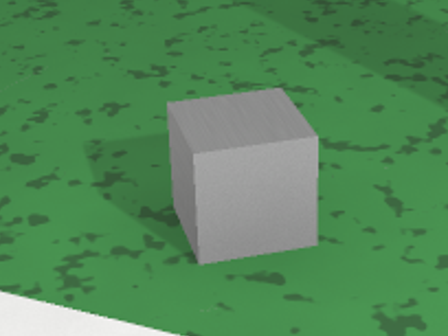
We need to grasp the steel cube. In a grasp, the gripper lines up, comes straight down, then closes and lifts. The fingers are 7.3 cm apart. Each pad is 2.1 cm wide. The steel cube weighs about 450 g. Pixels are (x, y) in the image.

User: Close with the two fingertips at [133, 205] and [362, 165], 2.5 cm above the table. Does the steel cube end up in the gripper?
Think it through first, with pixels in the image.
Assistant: Way in: clear.
The fingers overlap it by 1.4 cm from their tips.
Width at the pads: 3.9 cm
Once gripped, the pads press on it head-on.
Weight: about 450 g
Center of mass: [241, 173], 1.6 cm horizontally from the middle of where it's gripped
The pads can hold that.
Answer: Yes
